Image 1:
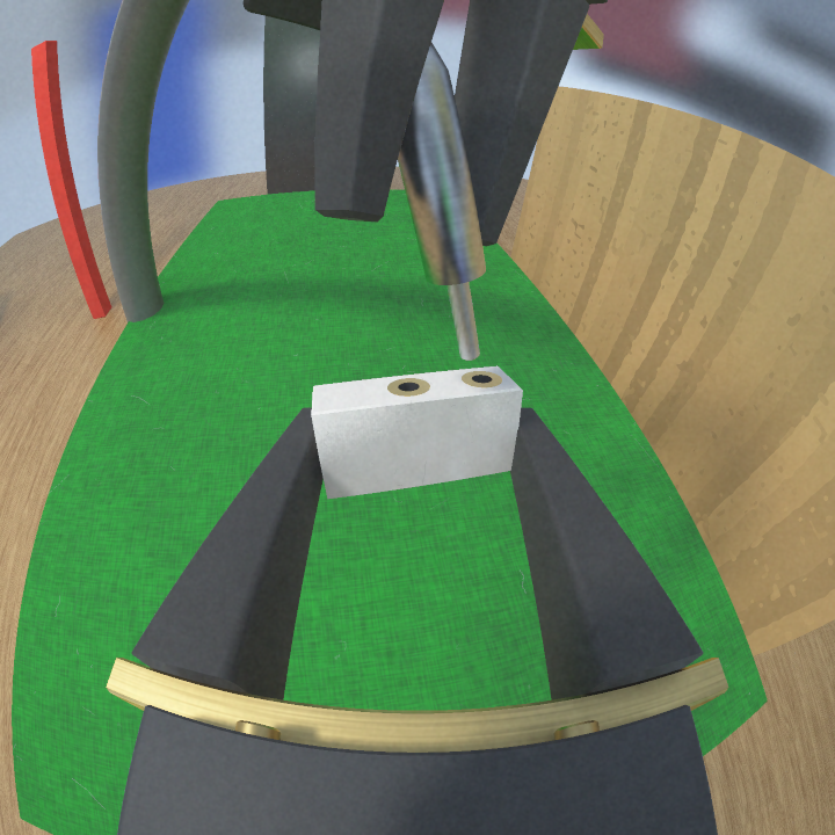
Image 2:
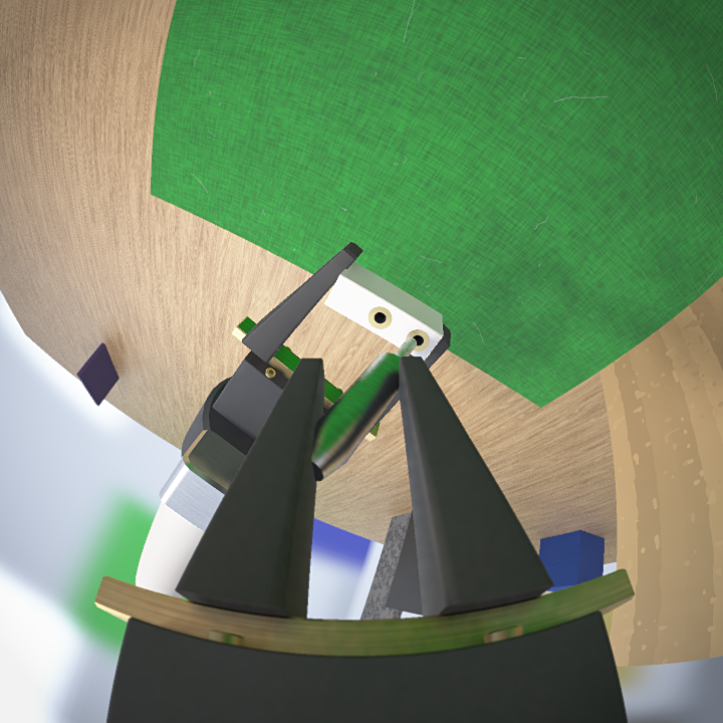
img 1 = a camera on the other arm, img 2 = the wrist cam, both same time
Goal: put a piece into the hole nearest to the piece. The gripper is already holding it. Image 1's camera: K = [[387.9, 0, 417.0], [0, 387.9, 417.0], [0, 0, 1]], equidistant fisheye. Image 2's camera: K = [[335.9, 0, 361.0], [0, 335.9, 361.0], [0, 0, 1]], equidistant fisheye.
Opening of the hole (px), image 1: [481, 379]
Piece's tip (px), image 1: [470, 356]
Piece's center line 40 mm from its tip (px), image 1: [430, 149]
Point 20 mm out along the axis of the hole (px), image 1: [485, 281]
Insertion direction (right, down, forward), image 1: [0.02, 0.87, 0.49]
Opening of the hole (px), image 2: [417, 340]
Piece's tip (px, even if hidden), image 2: [411, 342]
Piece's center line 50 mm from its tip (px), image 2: [332, 440]
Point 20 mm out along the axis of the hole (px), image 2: [414, 370]
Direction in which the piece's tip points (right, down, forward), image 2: [0.46, -0.48, 0.75]
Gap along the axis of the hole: 4.9 mm
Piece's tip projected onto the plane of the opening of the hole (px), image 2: [412, 335]
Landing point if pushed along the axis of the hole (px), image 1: [469, 379]
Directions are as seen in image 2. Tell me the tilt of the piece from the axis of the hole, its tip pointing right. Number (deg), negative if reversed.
16.2
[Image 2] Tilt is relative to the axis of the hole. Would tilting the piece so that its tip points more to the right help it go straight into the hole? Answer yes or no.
no
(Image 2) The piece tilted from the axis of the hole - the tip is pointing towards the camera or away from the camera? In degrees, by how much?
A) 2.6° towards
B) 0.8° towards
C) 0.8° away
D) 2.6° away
A
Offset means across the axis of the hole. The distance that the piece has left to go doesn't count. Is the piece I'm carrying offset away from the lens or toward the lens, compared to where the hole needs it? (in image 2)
It's offset toward the lens.
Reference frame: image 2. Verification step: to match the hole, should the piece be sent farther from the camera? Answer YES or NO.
YES
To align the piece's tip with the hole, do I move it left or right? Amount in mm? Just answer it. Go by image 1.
Right, 2.5 mm
